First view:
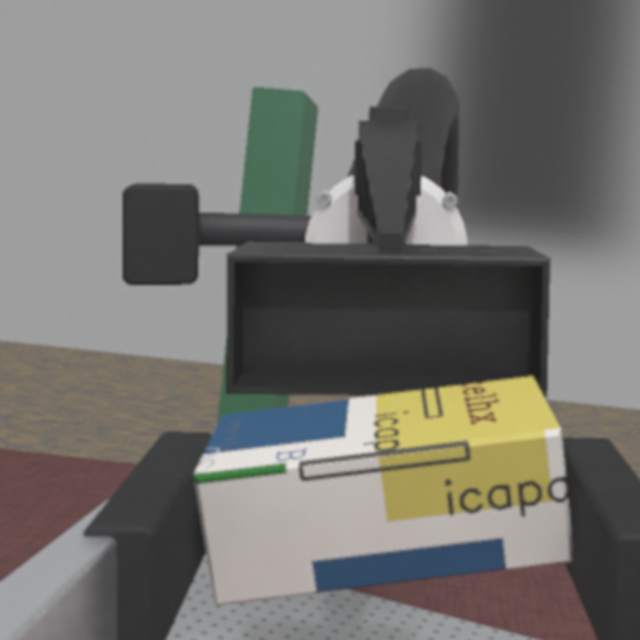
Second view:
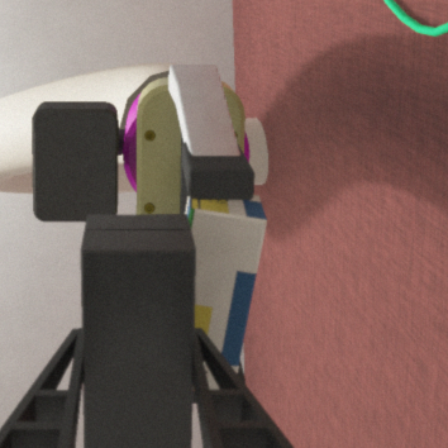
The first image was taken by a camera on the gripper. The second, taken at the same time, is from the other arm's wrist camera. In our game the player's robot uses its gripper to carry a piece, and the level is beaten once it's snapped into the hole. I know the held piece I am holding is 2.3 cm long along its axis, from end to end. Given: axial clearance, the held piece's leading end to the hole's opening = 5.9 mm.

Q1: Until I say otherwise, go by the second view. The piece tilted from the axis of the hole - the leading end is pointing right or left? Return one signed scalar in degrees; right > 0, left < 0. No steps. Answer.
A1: -5

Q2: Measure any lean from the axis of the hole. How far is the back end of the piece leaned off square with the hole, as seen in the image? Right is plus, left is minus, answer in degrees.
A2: 5°

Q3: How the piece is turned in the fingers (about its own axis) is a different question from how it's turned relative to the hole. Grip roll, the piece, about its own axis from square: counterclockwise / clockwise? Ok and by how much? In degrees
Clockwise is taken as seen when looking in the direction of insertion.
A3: Counterclockwise, 8 degrees

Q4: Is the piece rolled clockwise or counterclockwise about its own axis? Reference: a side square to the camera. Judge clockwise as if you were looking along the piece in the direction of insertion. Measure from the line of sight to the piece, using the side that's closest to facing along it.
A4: Counterclockwise

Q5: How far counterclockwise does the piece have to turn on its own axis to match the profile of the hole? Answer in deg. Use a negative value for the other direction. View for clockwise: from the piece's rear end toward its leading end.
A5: -8

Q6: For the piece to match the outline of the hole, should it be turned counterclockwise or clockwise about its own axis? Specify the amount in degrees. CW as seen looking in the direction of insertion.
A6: Clockwise, 8 degrees
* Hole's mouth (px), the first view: [388, 326]
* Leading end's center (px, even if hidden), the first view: [384, 451]
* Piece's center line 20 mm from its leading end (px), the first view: [385, 511]
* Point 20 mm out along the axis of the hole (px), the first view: [389, 352]
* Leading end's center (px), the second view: [211, 306]
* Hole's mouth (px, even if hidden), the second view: [137, 318]
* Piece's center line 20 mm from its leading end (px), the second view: [210, 275]
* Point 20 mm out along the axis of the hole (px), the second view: [136, 284]
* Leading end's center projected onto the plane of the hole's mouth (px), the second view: [214, 317]
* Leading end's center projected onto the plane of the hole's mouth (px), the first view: [384, 439]

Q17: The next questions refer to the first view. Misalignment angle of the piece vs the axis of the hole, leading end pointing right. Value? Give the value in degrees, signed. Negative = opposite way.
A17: 0
